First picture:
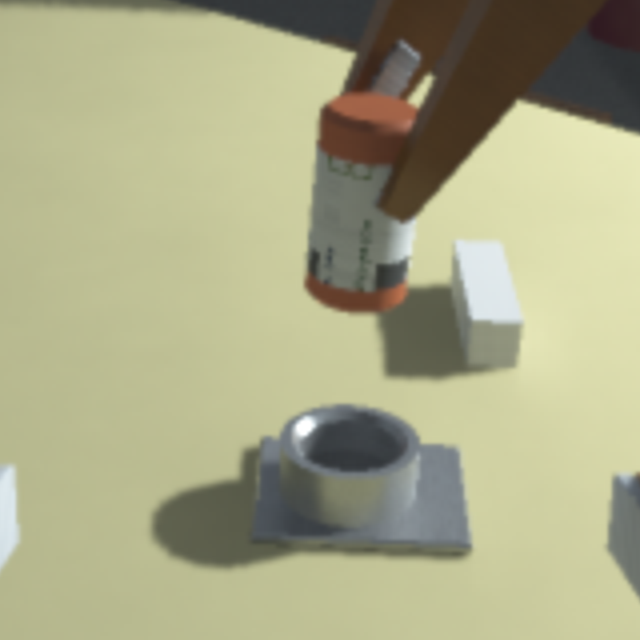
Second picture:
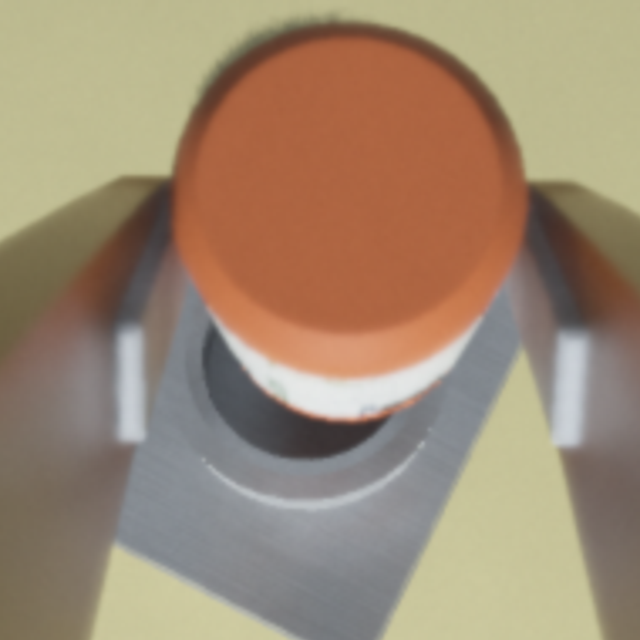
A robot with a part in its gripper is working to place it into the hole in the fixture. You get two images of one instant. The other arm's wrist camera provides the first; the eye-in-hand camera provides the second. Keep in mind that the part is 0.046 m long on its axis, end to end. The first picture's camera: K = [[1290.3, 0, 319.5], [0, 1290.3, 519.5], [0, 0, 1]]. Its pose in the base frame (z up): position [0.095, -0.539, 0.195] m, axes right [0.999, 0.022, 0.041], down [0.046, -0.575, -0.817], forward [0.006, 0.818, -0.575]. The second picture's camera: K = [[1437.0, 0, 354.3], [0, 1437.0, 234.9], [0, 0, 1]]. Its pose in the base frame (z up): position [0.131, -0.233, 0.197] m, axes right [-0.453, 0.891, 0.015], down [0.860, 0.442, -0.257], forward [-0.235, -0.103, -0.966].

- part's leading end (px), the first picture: (354, 295)
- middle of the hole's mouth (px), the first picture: (350, 440)
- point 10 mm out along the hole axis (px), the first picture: (352, 406)
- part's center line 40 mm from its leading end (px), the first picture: (372, 135)
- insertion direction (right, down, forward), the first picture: [-0.04, 0.82, 0.57]
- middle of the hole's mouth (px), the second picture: (305, 353)
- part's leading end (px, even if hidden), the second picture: (347, 296)
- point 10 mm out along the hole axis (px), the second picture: (304, 338)
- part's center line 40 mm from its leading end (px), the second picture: (348, 204)
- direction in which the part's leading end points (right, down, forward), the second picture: [-0.01, 0.21, 0.98]
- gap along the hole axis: 39 mm
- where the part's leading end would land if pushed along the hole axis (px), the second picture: (344, 362)
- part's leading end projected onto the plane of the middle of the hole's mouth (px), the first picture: (345, 430)
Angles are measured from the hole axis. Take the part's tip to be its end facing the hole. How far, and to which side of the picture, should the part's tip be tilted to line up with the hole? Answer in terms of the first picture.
3° to the right
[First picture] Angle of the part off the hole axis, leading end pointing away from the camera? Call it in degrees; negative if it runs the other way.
-1
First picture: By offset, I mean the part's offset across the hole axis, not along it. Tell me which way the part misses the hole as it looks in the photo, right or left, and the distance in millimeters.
Left, 1 millimeter
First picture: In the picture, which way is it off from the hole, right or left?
left
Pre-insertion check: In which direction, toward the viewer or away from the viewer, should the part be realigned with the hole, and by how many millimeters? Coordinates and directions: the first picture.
Toward the viewer, 5 mm
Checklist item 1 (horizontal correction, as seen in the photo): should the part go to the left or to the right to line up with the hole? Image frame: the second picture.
Left
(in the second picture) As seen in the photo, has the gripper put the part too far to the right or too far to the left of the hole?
It has put it too far to the right.
